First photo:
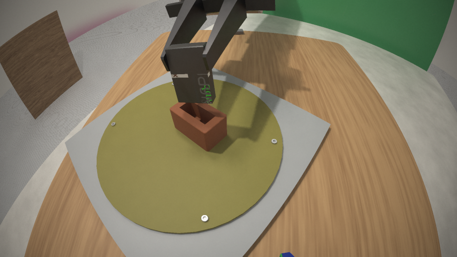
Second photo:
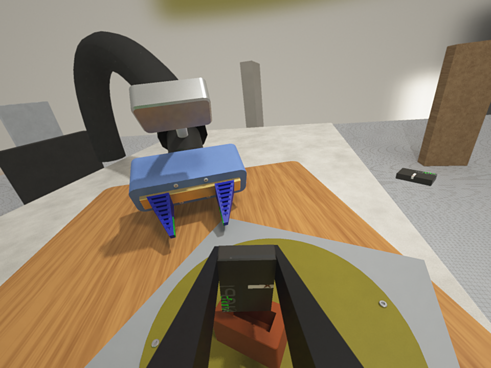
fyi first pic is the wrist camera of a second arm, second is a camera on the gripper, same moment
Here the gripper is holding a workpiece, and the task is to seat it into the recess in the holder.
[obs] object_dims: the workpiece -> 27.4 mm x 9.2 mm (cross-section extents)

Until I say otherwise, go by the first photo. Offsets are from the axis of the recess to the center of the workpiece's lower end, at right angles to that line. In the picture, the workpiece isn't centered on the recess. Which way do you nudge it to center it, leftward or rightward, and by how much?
Leftward, 1.6 mm

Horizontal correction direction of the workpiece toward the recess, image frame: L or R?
L

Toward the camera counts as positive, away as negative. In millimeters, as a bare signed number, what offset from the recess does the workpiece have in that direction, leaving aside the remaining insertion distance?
-1.0

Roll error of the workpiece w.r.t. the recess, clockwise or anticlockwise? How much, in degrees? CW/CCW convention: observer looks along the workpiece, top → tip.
27.6 deg anticlockwise

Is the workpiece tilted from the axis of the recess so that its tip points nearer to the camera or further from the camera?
nearer

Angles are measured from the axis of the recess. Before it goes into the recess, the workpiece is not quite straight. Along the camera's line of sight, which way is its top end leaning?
Away from the camera

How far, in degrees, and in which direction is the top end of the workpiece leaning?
3.0° to the left

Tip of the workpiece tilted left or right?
Right
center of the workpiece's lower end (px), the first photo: (197, 100)
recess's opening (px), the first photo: (196, 111)
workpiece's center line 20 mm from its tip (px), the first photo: (192, 76)
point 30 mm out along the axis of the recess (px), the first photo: (191, 79)
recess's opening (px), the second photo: (249, 312)
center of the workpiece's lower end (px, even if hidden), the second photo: (246, 303)
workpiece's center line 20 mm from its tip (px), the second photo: (246, 282)
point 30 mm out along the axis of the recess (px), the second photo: (244, 277)
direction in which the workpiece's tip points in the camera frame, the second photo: [0.00, 0.87, 0.50]
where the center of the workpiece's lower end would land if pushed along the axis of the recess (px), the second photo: (248, 315)
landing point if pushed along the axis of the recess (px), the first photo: (198, 110)

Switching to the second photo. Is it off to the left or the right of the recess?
left

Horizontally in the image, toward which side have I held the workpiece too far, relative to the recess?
The left.

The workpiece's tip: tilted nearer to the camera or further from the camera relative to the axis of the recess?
further

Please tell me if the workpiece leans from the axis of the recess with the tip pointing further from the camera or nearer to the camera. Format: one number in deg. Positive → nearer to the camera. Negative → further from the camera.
-5.8
